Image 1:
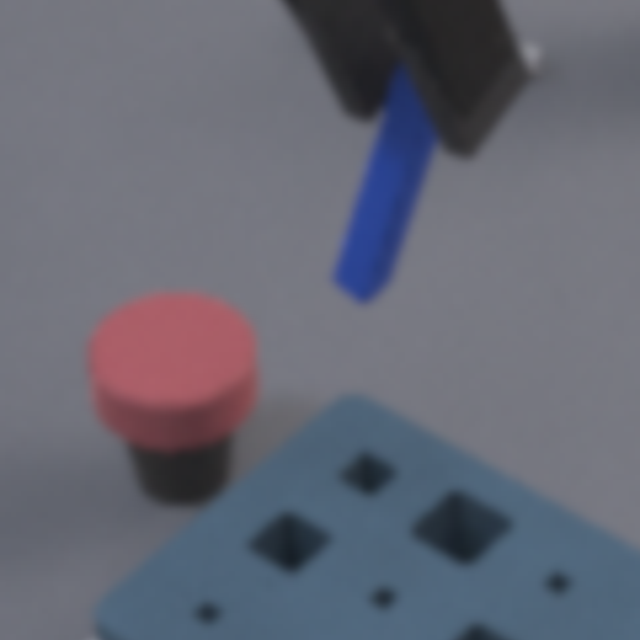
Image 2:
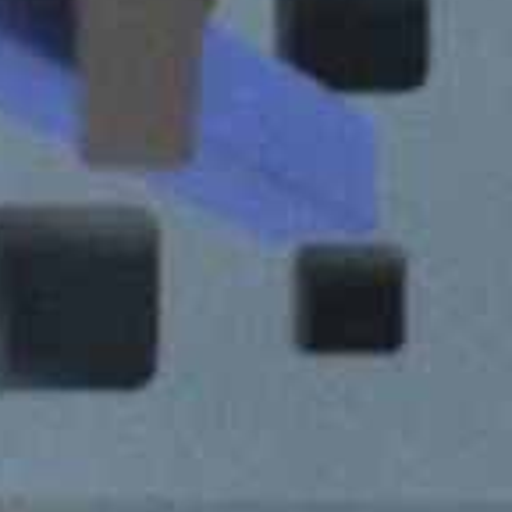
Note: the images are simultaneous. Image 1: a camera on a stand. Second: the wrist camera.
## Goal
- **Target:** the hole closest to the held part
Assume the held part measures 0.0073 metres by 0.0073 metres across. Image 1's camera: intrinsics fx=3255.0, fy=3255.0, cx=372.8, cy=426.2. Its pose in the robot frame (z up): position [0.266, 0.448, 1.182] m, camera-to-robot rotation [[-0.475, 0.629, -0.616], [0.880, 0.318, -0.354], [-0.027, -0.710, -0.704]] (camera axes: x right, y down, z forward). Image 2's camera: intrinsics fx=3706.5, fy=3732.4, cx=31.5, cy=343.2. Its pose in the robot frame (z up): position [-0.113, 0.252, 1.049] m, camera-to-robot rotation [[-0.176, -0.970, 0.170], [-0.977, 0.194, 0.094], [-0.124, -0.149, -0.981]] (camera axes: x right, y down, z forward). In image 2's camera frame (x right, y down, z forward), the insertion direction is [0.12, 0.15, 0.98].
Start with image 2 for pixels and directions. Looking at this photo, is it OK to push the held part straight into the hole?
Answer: Not yet. Tilt the held part's top 16° to the right, pivoting on its leading end. Then push it straight in.
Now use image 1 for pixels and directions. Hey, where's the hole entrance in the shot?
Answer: (367, 473)
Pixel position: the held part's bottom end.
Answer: (360, 281)
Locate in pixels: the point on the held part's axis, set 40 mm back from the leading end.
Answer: (412, 123)
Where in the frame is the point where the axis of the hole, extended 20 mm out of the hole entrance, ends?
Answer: (364, 388)
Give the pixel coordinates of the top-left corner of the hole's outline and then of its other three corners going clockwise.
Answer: (334, 476), (364, 449), (401, 470), (370, 497)
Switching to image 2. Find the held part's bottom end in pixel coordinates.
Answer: (319, 179)
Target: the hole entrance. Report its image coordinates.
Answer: (349, 298)
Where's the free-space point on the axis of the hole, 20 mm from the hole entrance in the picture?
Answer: (337, 249)
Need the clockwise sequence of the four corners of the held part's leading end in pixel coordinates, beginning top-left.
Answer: (260, 124), (376, 113), (378, 236), (261, 244)
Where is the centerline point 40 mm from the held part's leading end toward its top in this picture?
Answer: (54, 35)
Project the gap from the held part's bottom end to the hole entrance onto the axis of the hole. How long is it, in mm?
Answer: 43.9 mm
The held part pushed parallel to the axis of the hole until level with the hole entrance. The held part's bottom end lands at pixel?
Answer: (348, 299)
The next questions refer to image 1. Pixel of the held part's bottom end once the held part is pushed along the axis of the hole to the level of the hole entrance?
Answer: (368, 473)
